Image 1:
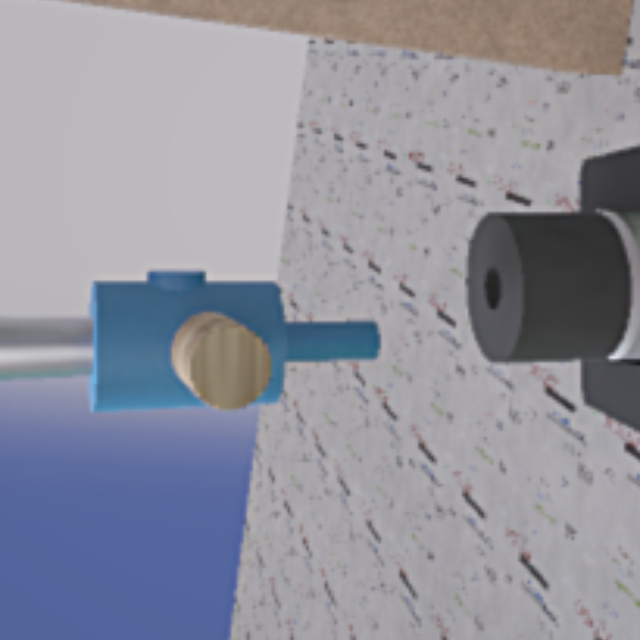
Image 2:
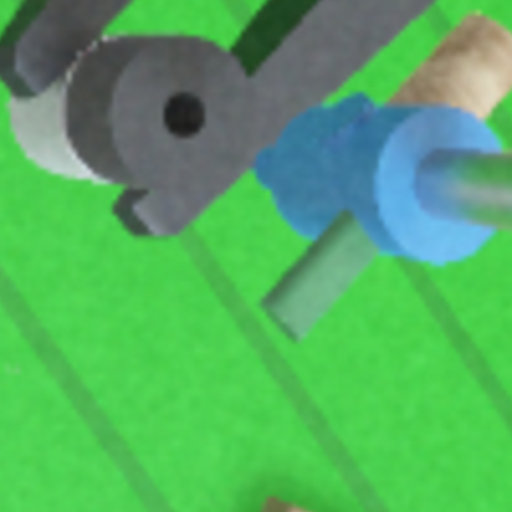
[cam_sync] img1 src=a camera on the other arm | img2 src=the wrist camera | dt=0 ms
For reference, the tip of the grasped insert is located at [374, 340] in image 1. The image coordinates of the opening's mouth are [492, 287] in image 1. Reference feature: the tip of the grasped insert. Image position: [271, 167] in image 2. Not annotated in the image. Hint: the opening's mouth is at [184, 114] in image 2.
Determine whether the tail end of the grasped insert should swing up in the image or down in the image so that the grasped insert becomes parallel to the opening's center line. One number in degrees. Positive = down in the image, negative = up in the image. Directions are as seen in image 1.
1

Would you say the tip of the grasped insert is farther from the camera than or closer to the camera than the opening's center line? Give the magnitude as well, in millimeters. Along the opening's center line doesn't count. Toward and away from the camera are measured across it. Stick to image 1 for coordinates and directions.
Farther, 1.2 mm

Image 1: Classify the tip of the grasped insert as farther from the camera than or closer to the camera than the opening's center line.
Farther
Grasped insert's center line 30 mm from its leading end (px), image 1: [33, 347]
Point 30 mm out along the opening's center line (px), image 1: [166, 295]
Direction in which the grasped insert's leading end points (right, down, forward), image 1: [0.97, 0.01, 0.26]
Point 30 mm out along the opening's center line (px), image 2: [366, 132]
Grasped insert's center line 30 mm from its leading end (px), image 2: [482, 187]
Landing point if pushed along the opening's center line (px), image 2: [210, 158]
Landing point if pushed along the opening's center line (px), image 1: [490, 336]

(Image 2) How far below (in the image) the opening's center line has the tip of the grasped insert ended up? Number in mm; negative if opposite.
3.5

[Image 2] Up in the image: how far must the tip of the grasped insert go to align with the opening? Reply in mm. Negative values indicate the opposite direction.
3.5
